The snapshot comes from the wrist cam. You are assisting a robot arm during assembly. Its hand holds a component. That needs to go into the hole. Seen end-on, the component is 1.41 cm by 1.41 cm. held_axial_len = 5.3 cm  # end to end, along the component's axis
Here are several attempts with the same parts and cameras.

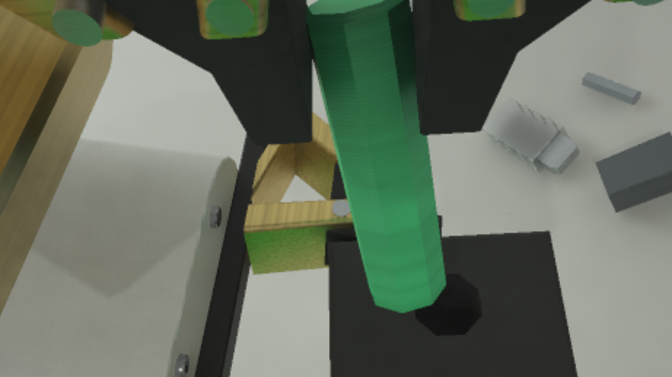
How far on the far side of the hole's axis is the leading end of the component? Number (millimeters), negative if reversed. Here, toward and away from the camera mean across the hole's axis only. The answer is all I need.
-4
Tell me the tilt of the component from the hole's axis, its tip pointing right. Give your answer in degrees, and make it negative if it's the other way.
+14.6
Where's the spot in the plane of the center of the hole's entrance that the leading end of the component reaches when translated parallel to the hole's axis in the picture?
[405, 312]

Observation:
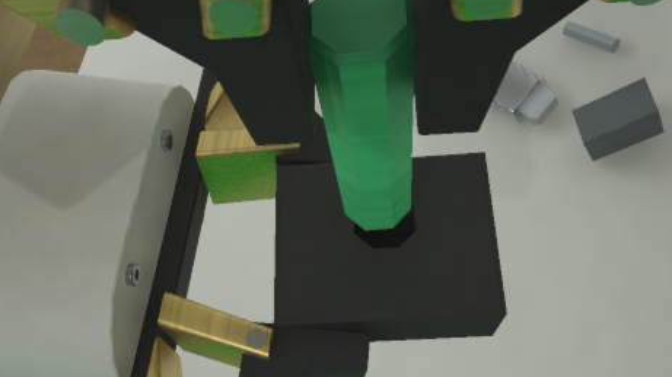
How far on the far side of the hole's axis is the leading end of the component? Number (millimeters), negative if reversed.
0
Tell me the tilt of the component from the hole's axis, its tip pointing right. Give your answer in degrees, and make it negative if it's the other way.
+1.1
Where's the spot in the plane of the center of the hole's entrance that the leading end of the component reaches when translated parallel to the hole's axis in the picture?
[378, 219]

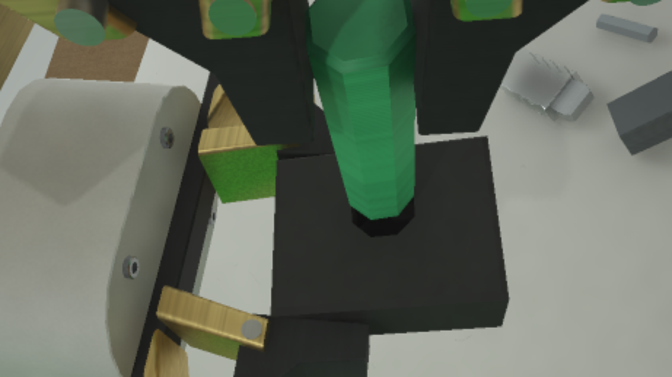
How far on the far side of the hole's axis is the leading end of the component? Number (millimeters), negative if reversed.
+1
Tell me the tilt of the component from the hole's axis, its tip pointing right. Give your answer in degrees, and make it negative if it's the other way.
-2.0
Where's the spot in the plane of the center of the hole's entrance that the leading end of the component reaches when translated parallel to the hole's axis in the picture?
[383, 202]

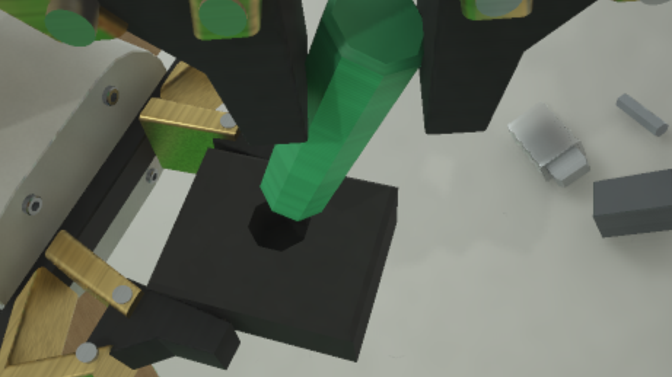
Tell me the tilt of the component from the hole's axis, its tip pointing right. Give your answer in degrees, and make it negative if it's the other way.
-17.6
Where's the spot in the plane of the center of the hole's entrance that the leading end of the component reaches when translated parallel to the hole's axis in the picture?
[303, 221]

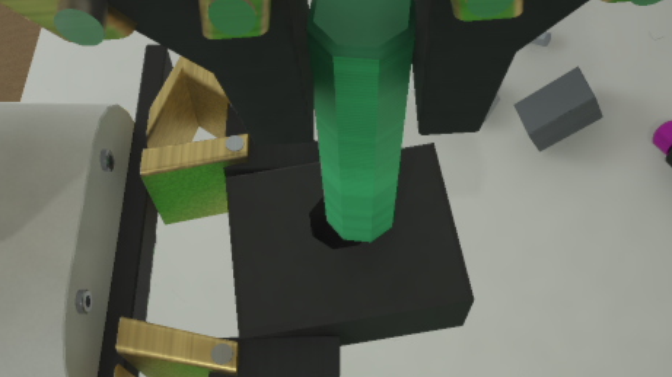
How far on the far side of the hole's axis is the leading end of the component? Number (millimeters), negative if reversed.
-2
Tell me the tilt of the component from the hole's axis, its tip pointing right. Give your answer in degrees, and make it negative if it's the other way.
-2.5
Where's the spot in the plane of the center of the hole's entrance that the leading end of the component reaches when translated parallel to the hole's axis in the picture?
[361, 225]

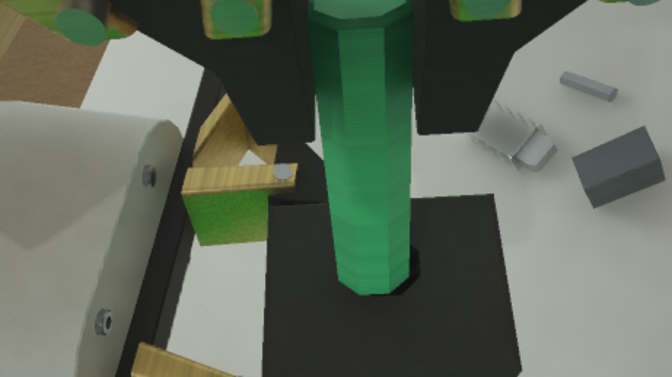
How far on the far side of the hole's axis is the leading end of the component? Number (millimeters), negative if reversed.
-3
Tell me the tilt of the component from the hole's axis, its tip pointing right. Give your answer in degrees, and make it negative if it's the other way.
+0.6
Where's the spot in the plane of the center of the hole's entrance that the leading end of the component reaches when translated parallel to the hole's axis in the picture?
[373, 278]

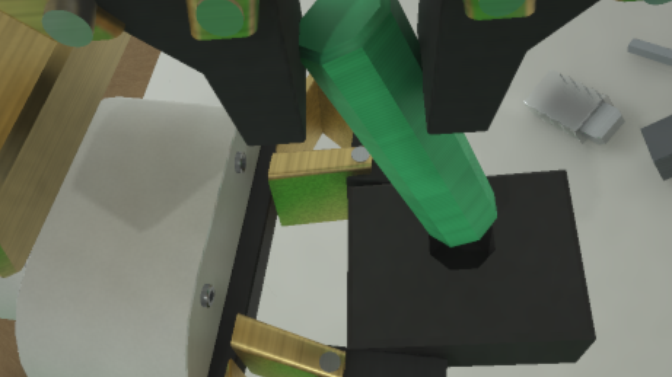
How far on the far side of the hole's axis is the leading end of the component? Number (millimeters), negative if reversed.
0
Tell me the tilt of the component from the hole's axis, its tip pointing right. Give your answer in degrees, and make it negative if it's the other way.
+19.8
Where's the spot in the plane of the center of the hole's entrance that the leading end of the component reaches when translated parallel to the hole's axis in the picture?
[461, 240]

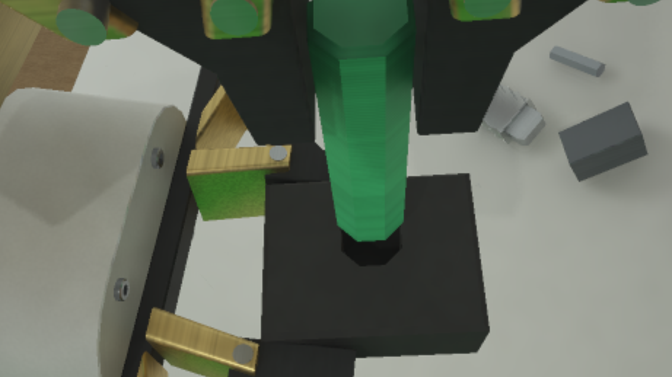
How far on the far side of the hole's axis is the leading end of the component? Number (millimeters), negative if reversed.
0
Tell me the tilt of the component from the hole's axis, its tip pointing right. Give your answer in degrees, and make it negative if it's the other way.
0.0
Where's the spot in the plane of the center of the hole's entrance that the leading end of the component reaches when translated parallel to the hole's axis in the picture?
[371, 238]
